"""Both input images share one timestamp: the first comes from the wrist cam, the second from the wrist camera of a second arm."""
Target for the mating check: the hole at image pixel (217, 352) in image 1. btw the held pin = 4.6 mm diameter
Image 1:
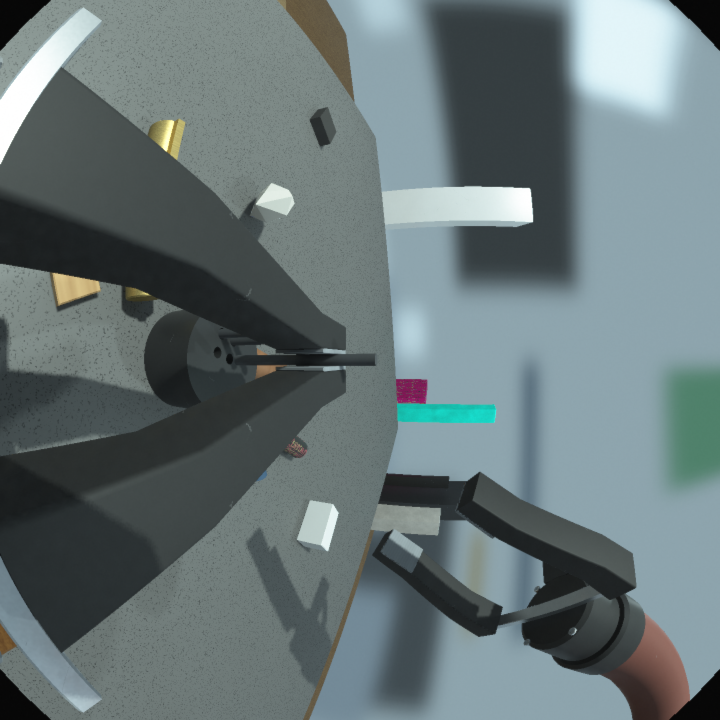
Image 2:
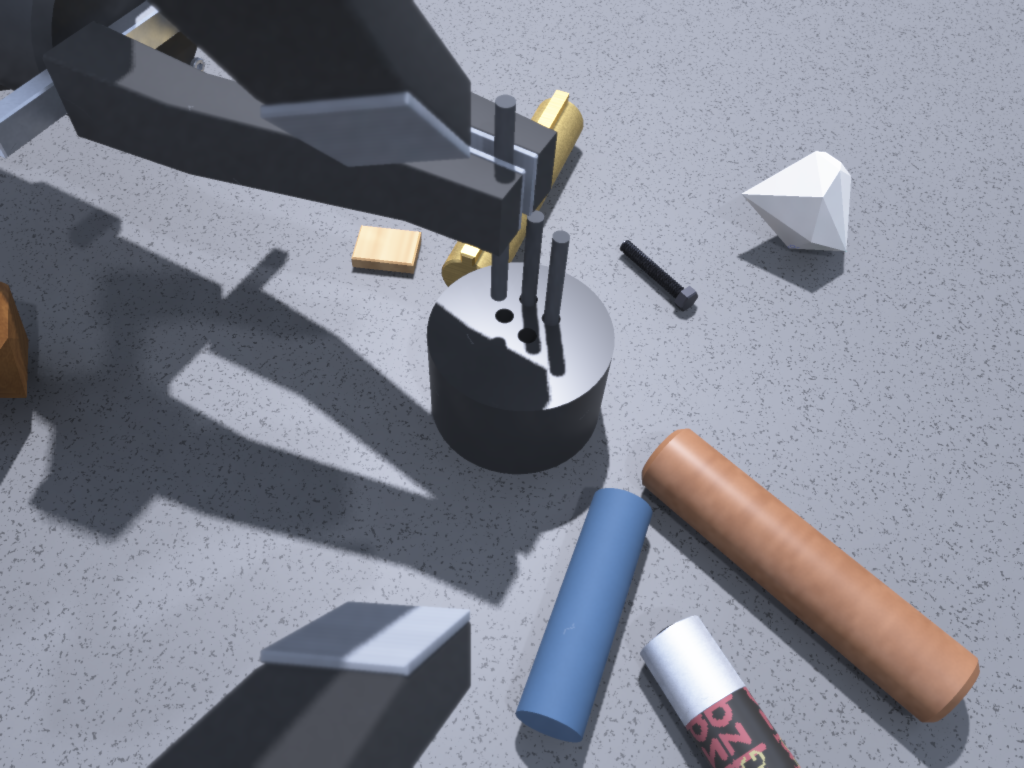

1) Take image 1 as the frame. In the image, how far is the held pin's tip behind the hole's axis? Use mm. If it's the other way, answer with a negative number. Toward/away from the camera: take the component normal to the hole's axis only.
0
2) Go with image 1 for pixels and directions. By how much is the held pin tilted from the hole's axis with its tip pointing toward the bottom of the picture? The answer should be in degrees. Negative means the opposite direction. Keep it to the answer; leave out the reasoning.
0.2
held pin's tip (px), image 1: (237, 360)
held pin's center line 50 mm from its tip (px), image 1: (340, 359)
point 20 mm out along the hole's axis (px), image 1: (250, 351)
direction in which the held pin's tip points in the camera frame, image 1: [-0.96, 0.00, 0.27]
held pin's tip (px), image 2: (498, 295)
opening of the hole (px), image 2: (504, 315)
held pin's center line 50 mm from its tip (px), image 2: (503, 152)
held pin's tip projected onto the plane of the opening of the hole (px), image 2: (497, 324)
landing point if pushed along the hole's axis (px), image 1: (217, 360)
